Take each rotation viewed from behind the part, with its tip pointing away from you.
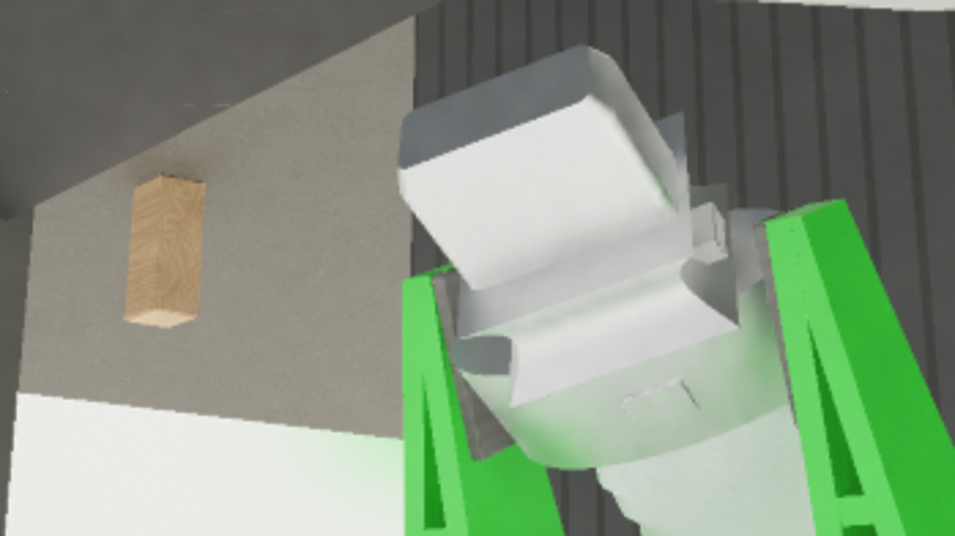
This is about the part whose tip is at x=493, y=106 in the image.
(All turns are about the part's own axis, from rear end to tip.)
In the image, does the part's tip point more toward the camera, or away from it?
toward
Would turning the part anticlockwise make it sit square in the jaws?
yes
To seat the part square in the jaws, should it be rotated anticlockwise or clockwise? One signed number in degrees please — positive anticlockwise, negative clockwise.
18
